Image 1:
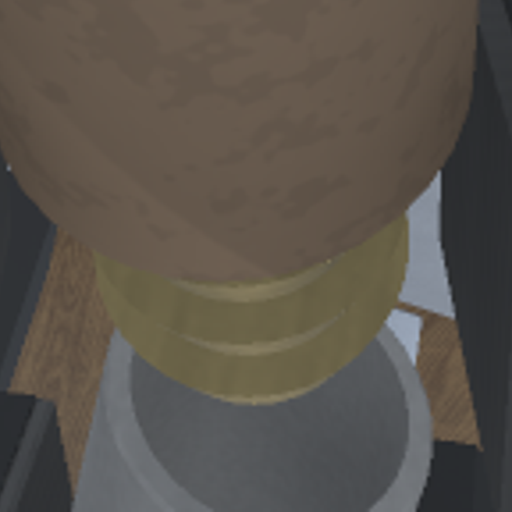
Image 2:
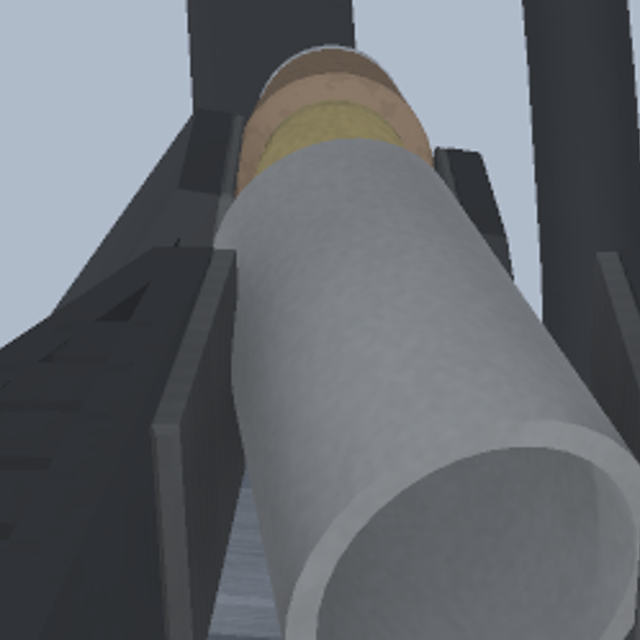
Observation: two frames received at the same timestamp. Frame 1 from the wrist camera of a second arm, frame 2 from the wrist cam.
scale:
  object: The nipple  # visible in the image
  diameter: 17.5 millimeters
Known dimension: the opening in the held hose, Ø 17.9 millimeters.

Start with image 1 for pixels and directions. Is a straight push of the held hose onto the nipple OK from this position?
Not yet. Tilt the held hose's rear end 16 degrees to the right and 13 degrees away from the viewer, pivoting on its leading end. Then push it straight on.
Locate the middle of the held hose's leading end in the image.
[270, 390]
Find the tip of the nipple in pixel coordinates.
[256, 278]
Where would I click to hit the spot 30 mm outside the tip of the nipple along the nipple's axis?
[281, 505]
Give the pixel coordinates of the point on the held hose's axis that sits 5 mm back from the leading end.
[254, 445]
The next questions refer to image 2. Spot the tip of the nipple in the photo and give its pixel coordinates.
[336, 216]
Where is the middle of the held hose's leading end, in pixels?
[338, 253]
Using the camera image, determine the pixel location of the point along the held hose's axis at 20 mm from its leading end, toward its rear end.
[408, 418]
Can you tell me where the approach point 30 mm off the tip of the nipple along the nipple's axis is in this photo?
[343, 321]
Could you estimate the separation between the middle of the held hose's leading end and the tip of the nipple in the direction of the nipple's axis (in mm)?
13.5 mm
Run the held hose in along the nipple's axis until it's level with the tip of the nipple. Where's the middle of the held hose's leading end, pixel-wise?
[336, 216]
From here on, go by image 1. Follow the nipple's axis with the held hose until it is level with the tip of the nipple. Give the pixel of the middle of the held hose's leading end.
[257, 277]
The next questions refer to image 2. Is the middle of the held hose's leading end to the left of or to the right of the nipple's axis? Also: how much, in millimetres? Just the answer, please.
Left, 0.1 mm
